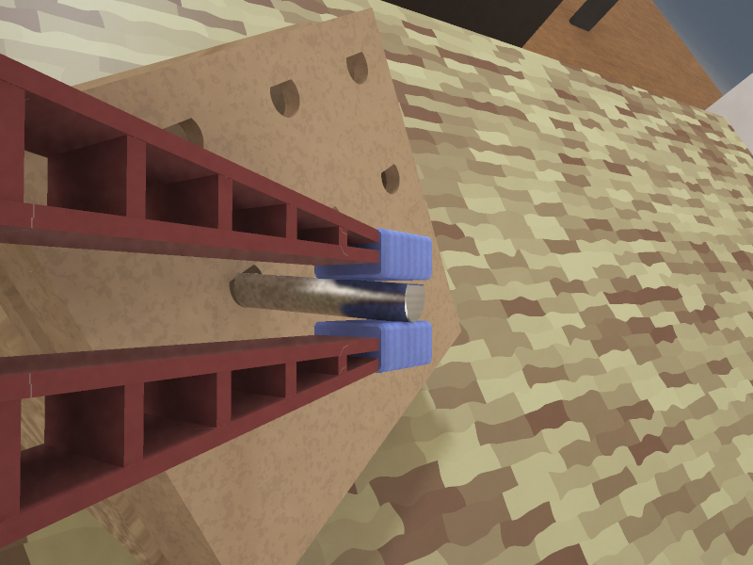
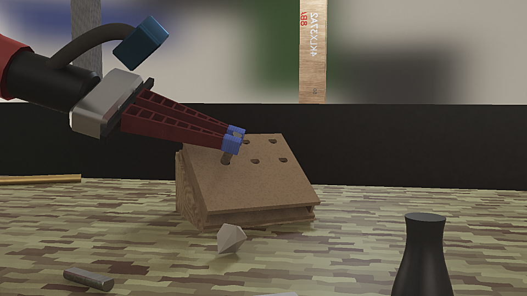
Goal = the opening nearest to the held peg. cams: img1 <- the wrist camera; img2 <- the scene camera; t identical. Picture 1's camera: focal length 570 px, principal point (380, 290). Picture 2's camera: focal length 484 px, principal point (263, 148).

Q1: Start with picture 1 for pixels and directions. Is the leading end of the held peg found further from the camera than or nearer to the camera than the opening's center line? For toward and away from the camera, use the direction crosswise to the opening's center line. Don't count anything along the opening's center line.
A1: Nearer
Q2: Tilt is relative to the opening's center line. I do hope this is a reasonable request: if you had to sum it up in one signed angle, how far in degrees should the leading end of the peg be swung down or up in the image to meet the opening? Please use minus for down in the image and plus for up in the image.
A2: -4°
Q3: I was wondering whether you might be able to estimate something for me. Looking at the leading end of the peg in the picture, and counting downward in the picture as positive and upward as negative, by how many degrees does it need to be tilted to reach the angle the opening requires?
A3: +4°
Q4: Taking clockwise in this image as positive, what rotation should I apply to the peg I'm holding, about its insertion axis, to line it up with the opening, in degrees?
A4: -31°
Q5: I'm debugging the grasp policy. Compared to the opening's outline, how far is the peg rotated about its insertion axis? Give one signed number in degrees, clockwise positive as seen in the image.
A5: 31°
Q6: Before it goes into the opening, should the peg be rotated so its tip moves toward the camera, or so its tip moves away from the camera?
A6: It should be rotated so its tip moves away from the camera.
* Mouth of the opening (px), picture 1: (247, 284)
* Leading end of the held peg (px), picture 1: (247, 285)
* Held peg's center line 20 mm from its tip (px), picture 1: (331, 292)
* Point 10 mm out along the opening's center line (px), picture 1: (282, 284)
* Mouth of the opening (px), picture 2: (225, 162)
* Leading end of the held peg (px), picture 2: (224, 161)
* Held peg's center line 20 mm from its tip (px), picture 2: (231, 147)
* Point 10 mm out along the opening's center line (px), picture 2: (227, 154)
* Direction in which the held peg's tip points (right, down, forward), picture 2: [-0.36, 0.68, 0.64]
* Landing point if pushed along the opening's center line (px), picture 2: (224, 162)
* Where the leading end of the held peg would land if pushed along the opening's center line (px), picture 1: (244, 285)
